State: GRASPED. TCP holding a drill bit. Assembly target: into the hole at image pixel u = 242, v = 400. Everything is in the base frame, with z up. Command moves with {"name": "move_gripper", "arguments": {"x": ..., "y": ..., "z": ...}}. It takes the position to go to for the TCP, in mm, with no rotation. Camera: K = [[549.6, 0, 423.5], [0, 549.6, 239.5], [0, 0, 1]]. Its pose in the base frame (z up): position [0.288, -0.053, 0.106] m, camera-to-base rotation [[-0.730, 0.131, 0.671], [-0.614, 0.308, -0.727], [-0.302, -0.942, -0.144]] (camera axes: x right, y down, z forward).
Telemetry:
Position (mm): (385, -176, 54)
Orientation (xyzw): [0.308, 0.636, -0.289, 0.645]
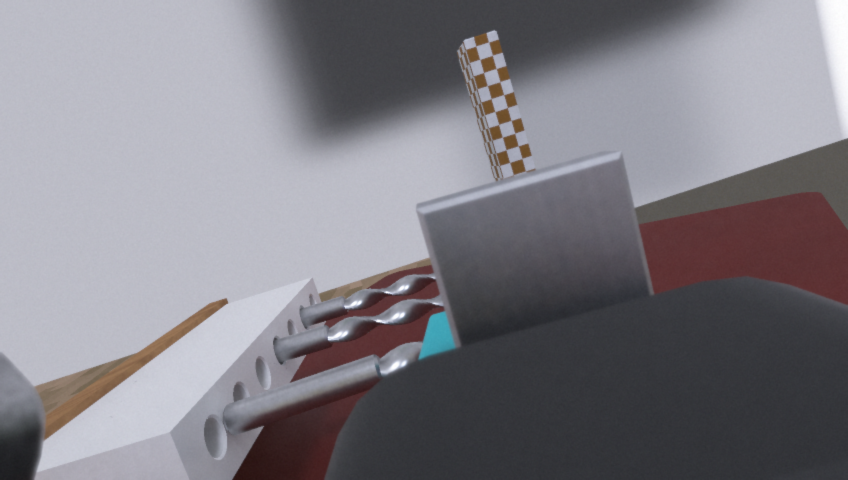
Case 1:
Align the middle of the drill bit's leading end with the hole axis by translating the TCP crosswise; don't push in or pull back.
{"name": "move_gripper", "arguments": {"x": 393, "y": -186, "z": 54}}
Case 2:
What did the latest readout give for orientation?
[0.308, 0.636, -0.289, 0.645]
